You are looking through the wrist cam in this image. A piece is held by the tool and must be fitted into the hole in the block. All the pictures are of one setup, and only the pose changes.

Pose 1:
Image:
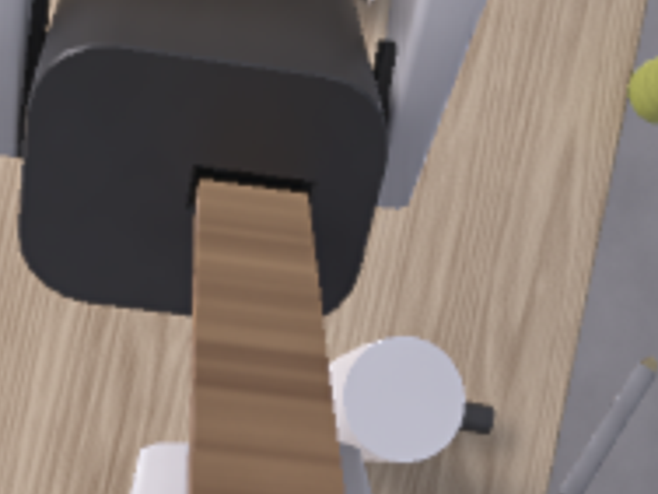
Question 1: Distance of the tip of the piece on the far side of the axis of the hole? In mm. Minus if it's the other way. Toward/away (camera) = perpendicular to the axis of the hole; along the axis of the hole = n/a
0.3

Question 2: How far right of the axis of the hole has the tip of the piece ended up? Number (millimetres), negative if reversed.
-0.1
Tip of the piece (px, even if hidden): (245, 231)
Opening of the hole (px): (245, 228)
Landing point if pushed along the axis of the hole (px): (245, 230)

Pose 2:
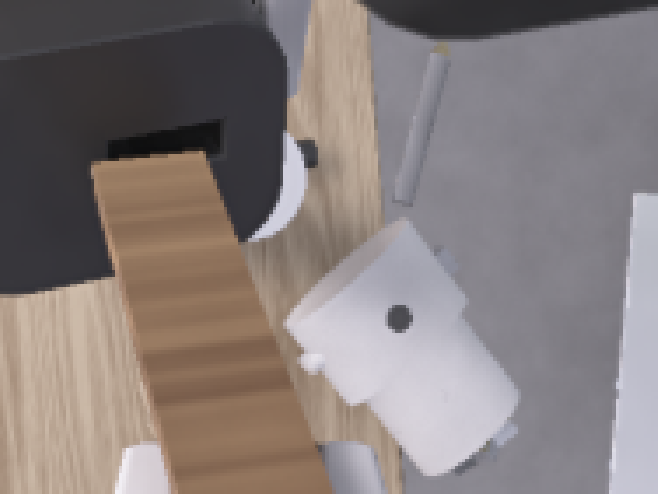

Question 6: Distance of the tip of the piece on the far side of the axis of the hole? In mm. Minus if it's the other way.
-1.1

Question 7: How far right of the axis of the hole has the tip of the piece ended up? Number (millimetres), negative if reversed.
-2.9
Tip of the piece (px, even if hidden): (149, 200)
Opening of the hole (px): (168, 180)
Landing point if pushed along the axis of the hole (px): (141, 185)

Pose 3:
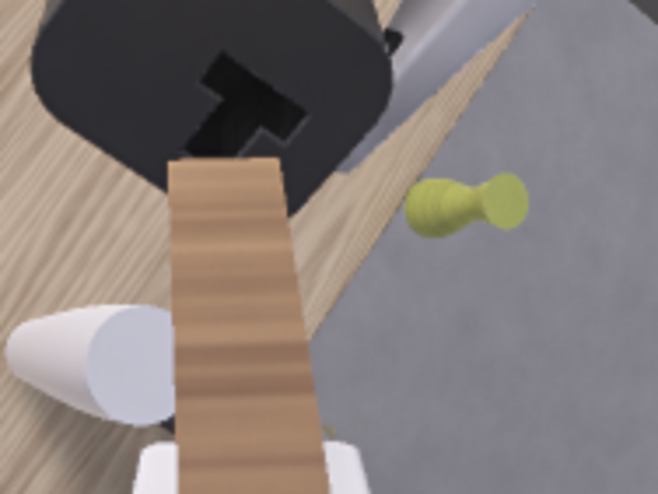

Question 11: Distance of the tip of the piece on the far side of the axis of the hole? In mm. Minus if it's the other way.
0.7

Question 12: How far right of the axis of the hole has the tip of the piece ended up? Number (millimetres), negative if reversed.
-1.4
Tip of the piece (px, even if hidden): (222, 202)
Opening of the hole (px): (233, 125)
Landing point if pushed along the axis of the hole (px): (222, 131)

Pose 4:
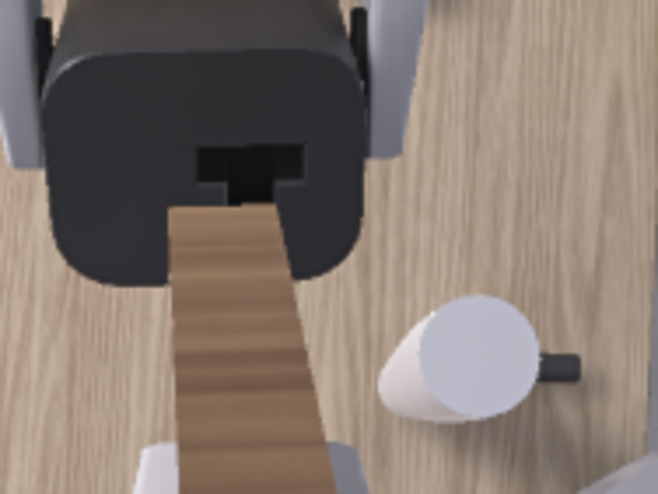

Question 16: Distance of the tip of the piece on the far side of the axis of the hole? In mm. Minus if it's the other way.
-1.3

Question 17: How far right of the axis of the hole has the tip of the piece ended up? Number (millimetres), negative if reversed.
-3.9
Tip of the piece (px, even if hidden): (221, 252)
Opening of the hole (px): (251, 196)
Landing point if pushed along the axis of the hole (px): (219, 188)

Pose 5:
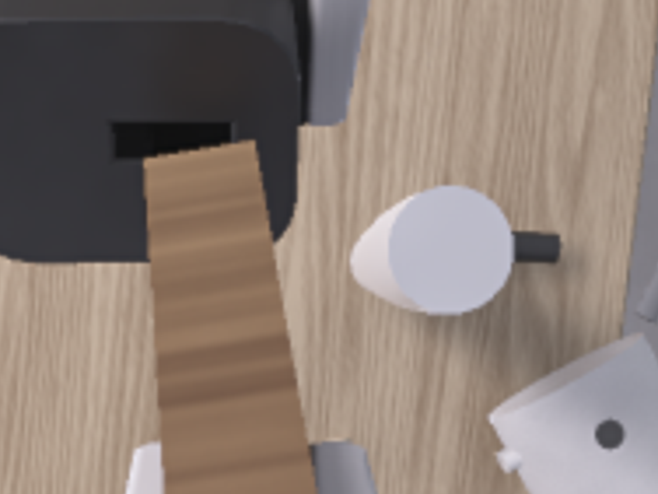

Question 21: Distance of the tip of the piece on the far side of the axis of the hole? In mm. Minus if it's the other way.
-0.8

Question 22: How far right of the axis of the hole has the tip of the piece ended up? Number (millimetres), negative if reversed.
3.8
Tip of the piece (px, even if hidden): (207, 192)
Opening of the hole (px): (173, 175)
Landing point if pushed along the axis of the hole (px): (207, 170)

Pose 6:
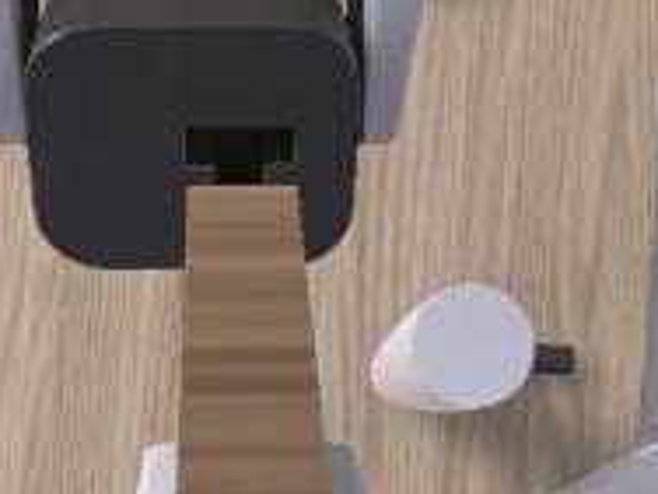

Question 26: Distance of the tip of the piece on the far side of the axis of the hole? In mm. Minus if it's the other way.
0.0

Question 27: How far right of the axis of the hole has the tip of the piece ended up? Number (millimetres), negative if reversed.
0.0
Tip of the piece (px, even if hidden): (241, 231)
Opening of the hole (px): (239, 179)
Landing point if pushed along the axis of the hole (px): (239, 179)

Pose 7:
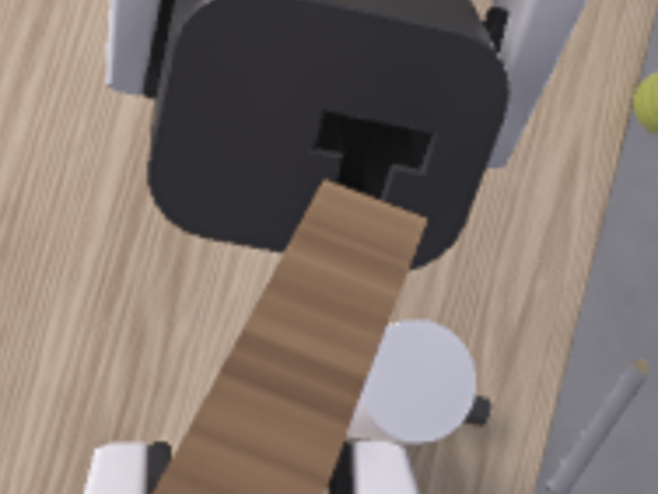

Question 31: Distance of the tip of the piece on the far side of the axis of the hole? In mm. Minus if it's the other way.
1.5

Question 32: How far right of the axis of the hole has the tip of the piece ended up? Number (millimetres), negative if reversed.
-2.0
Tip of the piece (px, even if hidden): (359, 241)
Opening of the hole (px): (364, 174)
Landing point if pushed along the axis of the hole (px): (350, 189)

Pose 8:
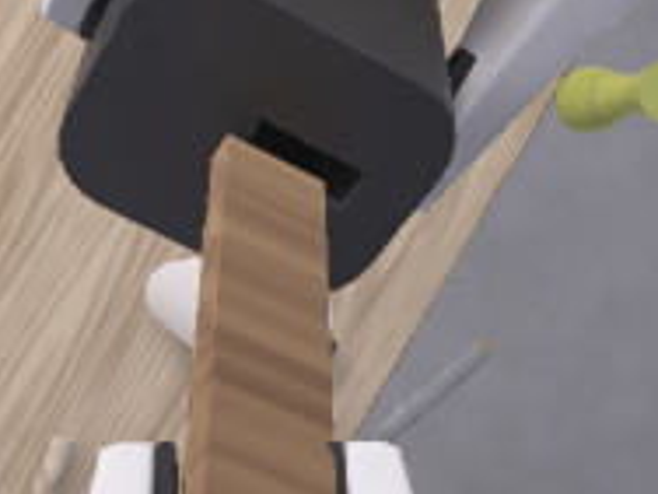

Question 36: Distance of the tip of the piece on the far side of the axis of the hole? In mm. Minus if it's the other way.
-0.9

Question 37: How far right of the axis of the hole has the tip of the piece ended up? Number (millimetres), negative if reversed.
-3.7
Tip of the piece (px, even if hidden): (249, 195)
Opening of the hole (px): (283, 192)
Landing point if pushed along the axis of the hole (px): (250, 183)
